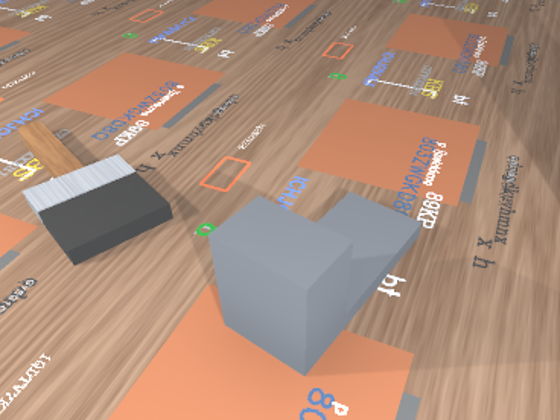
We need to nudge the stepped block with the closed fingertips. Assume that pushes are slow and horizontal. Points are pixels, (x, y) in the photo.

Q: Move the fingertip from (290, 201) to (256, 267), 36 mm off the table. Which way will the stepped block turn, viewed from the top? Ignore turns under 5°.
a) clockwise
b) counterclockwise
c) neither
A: b
